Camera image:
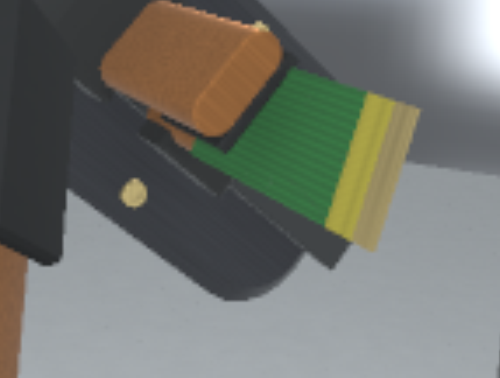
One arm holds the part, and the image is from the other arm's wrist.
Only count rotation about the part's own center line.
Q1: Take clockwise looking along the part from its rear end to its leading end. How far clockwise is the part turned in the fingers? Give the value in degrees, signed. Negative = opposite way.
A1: +22.8

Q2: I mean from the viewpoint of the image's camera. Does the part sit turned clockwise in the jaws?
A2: No

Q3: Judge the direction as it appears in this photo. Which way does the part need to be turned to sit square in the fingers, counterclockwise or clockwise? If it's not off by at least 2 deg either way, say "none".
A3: Clockwise

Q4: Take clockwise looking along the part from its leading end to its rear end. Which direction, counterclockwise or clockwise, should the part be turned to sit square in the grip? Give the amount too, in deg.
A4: 22.8 deg clockwise
